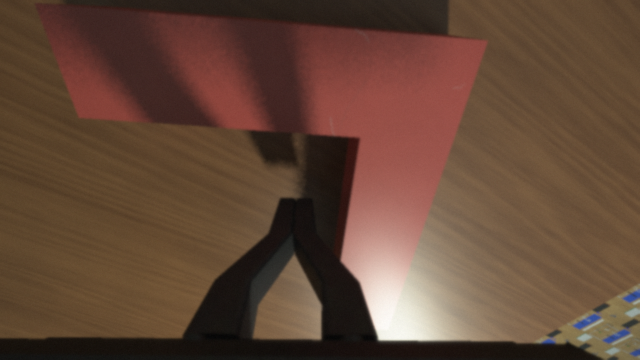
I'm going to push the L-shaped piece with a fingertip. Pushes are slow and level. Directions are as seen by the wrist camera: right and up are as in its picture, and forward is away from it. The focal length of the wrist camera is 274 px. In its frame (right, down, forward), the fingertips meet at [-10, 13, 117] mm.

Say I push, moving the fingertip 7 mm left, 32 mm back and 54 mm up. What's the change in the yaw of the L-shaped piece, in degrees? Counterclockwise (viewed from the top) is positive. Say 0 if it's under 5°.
-6
